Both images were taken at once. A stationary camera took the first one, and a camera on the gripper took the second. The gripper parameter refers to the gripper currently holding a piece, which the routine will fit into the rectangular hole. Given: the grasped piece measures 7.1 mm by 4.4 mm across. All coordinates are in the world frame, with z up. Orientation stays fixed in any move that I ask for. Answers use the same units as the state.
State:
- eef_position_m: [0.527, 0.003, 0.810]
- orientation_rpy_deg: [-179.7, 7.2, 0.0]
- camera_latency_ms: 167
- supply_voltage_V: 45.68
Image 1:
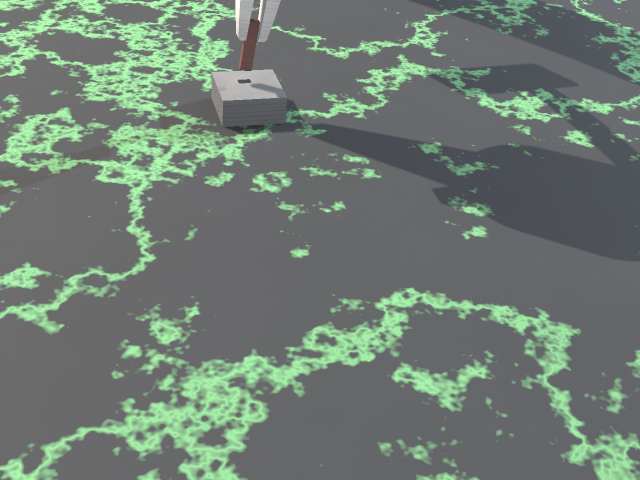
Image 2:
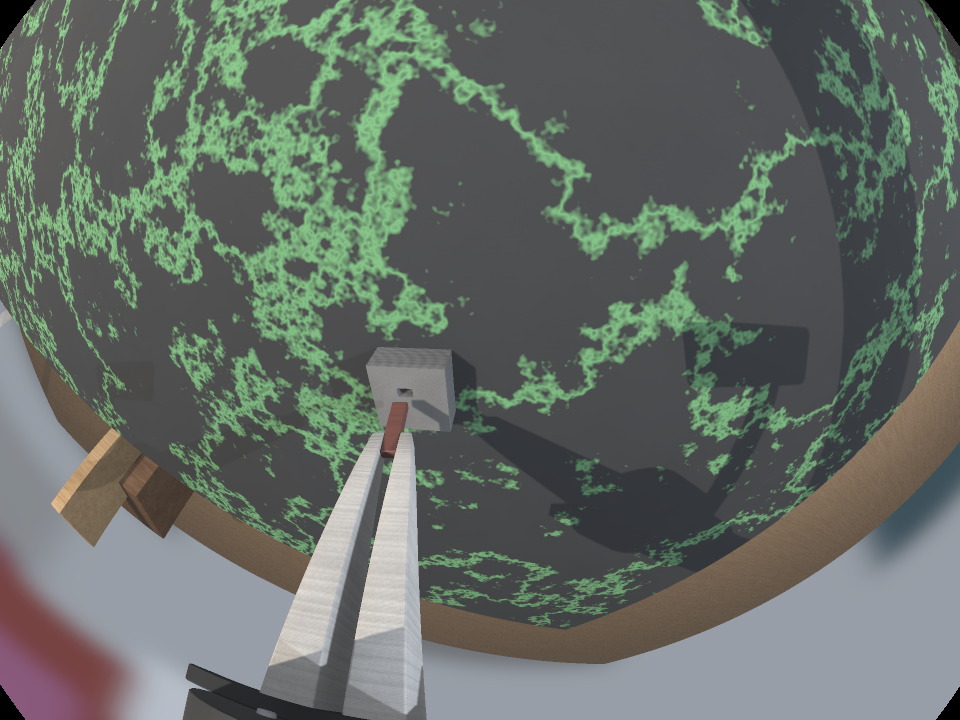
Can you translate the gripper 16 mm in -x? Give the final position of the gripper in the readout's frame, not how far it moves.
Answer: [0.511, 0.003, 0.810]

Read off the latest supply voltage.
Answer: 45.68 V
